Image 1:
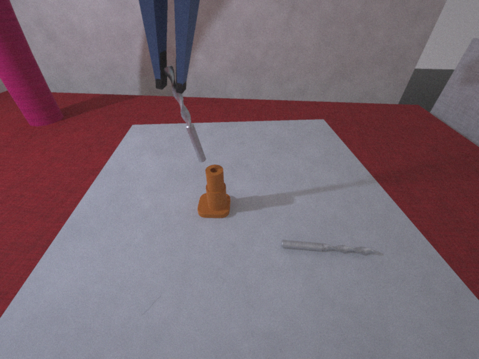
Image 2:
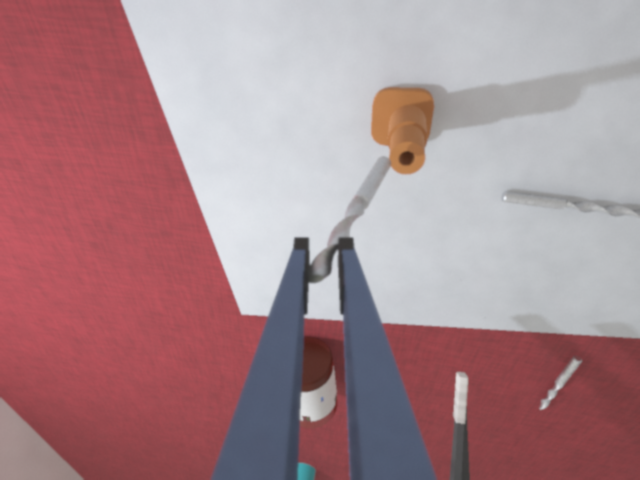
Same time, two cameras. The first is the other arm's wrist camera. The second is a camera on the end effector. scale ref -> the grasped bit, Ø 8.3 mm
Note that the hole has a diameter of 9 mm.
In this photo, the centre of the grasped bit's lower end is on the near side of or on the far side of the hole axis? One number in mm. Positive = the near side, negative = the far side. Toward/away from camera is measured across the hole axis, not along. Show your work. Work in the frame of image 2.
Image 2: leading end at [384, 162], hole at [406, 158]
Image 1: leading end at [202, 160], hole at [214, 169]
Let g be the gap along the axis, d the offset away from image 2's camera, and s the offset to the right in image 2
s ≈ -12.4 mm
In image 2 it looks 1.6 mm out along the axis: 0.43 g + 0.9 d + 0.06 s = 1.6
In image 1 it looks 11.5 mm out along the axis: 0.8 g - 0.6 d - 0.08 s = 11.5
Solving: g = 11.1 mm, d = -2.7 mm
=> +2.7

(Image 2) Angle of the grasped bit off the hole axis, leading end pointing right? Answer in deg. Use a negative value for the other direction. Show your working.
Leading end at [384, 162]
50 mm back along its center line: [355, 209]
If it were straight, that would be at [378, 213]
The difference has a component of 22.6 px left
At about 2.24 px/mm, that's 22.6 / 2.24 = 10.1 mm
Its tail end leans asin(10.1 / 50) = 12° that way, so its leading end points right
=> +12

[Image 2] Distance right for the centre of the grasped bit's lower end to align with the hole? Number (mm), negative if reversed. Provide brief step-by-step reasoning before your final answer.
Leading end at [384, 162], hole at [406, 158]
Gap along the axis ≈ 11.1 mm
Pushed straight in, it lands at [385, 153]
Its miss has a component of 22.0 px left
Scale that way ≈ 1.78 px/mm
Offset = 22.0 / 1.78 = 12.4 mm
=> +12.4
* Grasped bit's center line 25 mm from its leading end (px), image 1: [195, 141]
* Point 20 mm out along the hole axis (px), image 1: [213, 155]
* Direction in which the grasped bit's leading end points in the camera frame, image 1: [0.20, 0.76, 0.61]
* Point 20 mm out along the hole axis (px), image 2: [406, 175]
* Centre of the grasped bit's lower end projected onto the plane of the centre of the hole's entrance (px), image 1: [203, 168]

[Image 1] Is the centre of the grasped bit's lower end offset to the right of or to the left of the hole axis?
Left

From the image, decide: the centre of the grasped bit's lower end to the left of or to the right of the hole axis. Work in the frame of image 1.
Left
